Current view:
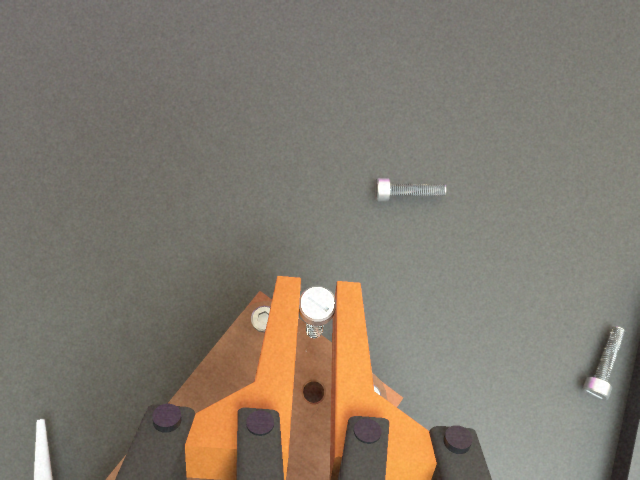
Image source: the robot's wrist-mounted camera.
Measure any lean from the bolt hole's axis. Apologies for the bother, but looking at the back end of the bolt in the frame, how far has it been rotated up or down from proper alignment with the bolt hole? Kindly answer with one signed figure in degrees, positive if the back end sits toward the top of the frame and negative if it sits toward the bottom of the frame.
+2°
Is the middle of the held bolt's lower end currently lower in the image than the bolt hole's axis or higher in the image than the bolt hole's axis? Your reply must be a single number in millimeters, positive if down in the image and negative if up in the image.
-13.0
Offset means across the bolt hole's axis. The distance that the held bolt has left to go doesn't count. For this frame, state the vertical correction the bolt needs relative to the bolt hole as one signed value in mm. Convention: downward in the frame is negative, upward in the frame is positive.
-13.0 mm
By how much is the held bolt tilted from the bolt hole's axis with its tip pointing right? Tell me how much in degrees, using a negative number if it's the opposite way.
2
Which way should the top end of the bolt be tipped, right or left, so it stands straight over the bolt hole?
It should be tipped right.
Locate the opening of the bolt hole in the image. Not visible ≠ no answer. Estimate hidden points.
[313, 391]
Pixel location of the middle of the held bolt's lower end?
[314, 330]
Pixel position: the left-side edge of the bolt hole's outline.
[303, 391]
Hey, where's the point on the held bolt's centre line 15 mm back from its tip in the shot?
[316, 312]
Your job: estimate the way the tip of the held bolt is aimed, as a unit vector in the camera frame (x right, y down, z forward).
[-0.05, 0.37, 0.93]
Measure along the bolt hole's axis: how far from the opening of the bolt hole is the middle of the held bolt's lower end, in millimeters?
Hard to tell from nearly end-on: roughly 0 to 15 mm. A look from the side would help.
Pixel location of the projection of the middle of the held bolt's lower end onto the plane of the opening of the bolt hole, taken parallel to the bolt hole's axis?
[312, 337]
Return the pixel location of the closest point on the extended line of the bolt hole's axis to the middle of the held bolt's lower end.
[315, 387]
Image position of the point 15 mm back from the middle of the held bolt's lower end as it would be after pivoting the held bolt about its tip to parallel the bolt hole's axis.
[318, 315]
